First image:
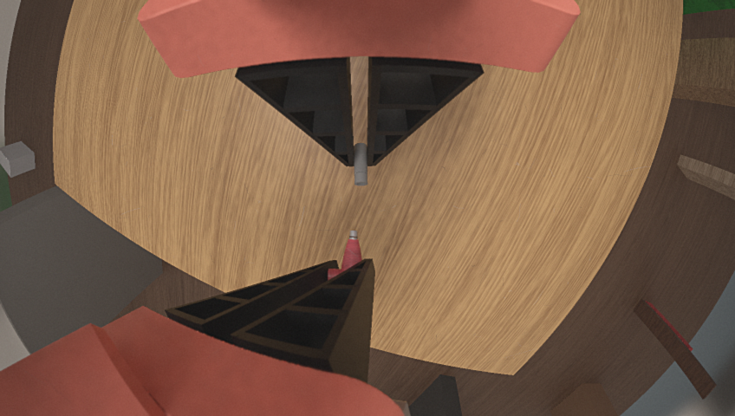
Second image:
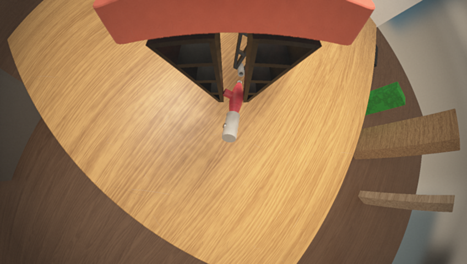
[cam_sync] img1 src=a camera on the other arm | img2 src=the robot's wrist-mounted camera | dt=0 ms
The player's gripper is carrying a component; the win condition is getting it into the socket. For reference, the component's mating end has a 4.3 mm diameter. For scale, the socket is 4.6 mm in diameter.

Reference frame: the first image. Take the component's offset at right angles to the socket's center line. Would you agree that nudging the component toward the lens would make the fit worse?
Yes
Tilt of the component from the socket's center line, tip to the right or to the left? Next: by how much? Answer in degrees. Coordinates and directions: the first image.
right, 4°
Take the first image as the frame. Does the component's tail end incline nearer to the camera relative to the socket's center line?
no
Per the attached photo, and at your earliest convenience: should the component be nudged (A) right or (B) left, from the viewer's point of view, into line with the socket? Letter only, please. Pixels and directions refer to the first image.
A
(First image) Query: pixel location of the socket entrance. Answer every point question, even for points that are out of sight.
(361, 183)
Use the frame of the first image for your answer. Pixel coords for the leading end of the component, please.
(353, 230)
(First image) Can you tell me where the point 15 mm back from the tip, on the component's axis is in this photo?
(352, 258)
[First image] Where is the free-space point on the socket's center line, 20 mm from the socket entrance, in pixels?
(361, 218)
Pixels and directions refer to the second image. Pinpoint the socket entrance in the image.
(241, 73)
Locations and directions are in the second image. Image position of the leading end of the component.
(239, 82)
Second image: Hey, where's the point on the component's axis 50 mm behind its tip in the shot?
(232, 119)
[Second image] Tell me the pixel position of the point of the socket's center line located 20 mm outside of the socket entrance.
(241, 82)
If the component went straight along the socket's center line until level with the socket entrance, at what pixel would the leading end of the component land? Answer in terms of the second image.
(239, 70)
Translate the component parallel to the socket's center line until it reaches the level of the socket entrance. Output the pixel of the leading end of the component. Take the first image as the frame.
(353, 182)
